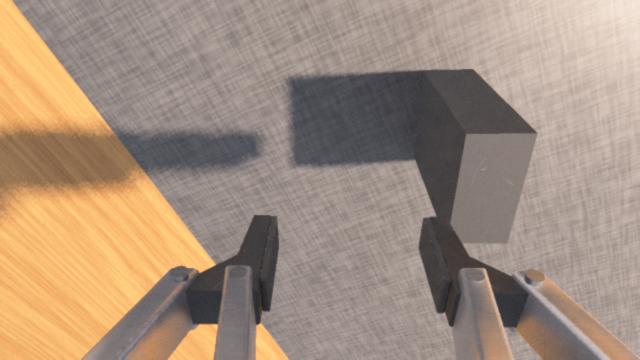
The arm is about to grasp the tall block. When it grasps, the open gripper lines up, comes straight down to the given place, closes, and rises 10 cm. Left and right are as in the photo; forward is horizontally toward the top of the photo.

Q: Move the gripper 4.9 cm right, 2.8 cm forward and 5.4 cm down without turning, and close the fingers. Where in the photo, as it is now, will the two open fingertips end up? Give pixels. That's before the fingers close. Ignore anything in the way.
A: (410, 91) and (526, 92)

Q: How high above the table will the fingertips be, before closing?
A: 2.0 cm

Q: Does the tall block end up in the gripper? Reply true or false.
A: true

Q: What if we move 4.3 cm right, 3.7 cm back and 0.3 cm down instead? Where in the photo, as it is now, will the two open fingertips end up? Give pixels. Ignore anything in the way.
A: (397, 304) and (519, 305)

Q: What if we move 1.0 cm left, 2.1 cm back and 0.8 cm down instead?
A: (255, 262) and (380, 263)
